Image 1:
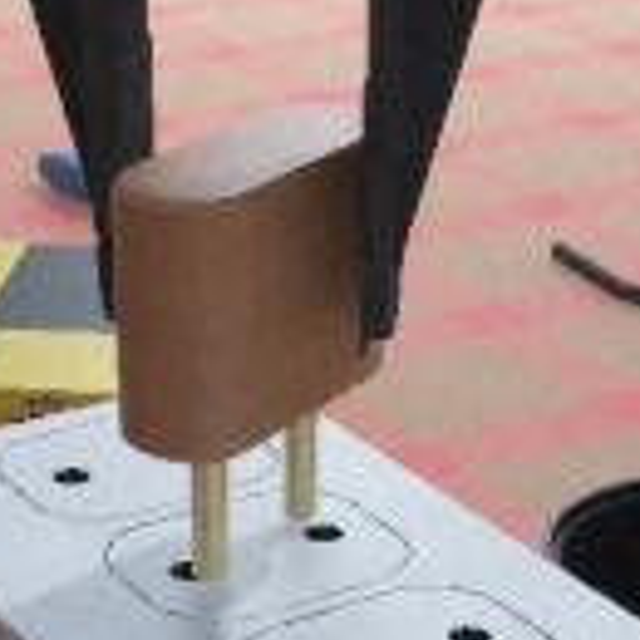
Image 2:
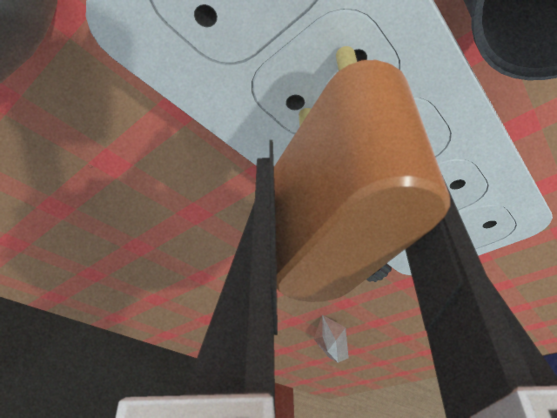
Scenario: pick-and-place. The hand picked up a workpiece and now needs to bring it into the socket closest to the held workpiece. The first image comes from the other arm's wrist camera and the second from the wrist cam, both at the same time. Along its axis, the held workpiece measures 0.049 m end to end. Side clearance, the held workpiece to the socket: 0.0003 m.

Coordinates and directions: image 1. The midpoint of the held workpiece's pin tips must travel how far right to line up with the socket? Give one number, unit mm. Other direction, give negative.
0.1

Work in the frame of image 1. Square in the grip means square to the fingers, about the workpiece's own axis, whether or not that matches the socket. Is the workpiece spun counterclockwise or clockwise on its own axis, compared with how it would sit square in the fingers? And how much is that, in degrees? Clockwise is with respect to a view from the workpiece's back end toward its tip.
Clockwise, 26°

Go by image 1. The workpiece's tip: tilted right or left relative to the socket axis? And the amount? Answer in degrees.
0°

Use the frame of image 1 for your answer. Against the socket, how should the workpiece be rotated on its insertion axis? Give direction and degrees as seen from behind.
Clockwise 24°

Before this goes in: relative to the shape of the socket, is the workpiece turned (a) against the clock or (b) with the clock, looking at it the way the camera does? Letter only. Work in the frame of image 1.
a

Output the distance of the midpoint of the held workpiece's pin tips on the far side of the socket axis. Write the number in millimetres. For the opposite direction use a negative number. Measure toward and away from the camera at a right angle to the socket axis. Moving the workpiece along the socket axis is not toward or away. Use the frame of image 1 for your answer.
-0.2

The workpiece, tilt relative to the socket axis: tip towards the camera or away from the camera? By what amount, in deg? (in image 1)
0°

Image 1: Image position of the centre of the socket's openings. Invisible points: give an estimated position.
(257, 551)

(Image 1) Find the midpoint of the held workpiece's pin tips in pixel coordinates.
(256, 543)

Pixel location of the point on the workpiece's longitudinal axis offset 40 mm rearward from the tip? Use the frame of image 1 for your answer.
(255, 230)

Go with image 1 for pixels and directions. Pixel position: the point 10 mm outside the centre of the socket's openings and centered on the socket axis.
(257, 477)

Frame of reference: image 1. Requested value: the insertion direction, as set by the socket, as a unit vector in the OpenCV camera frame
[-0.01, 0.89, 0.45]

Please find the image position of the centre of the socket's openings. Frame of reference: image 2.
(324, 81)

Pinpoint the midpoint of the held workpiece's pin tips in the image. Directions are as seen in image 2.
(324, 85)

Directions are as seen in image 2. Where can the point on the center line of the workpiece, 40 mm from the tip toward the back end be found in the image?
(344, 212)

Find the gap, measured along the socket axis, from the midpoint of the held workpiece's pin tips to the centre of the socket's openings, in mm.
1.2 mm

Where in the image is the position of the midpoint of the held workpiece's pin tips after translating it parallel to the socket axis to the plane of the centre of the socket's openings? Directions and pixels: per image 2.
(324, 82)

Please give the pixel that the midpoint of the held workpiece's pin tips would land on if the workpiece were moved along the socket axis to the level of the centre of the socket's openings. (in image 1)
(256, 552)
